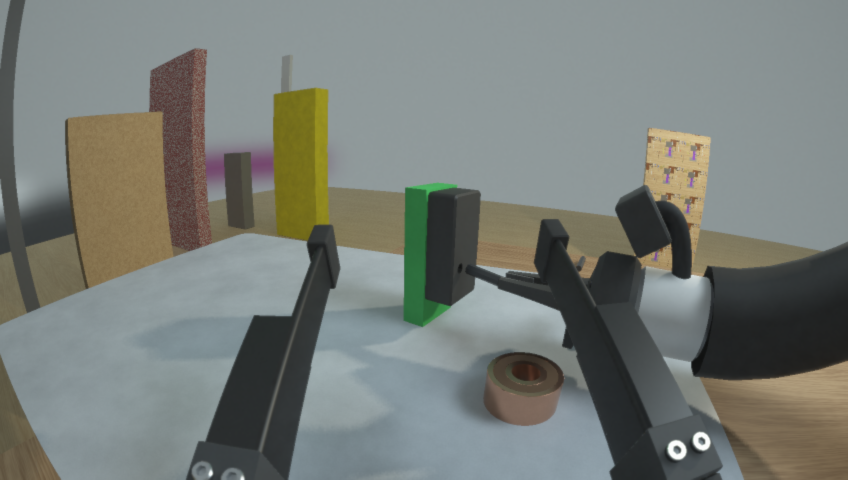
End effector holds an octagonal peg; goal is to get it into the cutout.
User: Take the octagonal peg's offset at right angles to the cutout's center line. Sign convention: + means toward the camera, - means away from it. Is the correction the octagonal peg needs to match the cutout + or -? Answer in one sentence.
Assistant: The correction is +.

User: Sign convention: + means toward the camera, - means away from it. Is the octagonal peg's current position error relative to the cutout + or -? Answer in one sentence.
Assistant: The error is -.

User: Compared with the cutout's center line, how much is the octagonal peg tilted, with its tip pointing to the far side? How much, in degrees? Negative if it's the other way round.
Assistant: 5

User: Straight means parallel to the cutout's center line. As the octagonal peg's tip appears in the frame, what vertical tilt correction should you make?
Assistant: Tip tilted down

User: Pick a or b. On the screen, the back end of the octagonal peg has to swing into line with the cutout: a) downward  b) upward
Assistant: b
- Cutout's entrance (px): (460, 268)
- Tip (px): (468, 268)
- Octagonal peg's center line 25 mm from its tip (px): (495, 279)
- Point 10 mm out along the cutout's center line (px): (471, 271)
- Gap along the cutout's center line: 5.1 mm
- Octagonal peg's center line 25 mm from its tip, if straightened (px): (497, 275)
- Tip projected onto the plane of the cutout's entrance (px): (462, 267)
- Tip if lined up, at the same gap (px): (465, 269)
